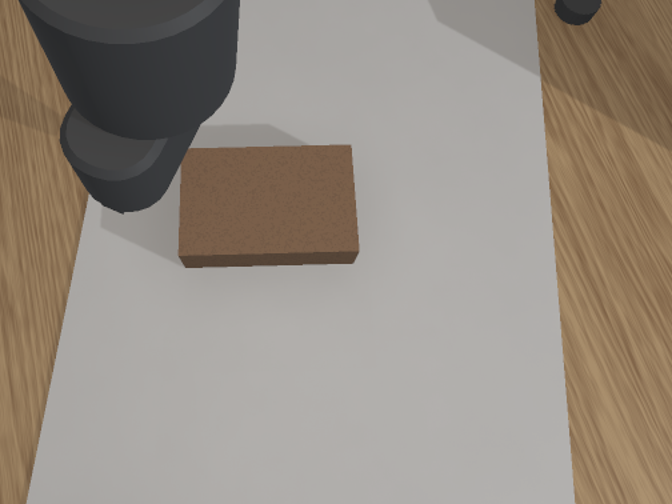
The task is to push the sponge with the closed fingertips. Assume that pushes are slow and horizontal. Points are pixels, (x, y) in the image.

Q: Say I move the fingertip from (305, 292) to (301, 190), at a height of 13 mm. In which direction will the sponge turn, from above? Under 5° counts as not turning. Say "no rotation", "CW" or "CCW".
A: CCW
